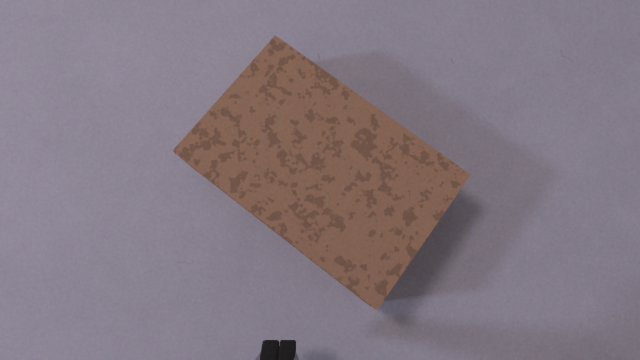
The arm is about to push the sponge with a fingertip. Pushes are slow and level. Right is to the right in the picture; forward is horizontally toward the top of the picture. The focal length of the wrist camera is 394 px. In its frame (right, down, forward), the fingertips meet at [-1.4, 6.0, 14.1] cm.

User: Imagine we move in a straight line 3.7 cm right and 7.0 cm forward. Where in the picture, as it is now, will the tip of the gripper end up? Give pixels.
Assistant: [376, 161]

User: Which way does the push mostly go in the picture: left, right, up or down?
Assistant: up

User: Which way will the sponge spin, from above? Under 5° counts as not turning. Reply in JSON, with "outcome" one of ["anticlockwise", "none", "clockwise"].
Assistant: {"outcome": "anticlockwise"}
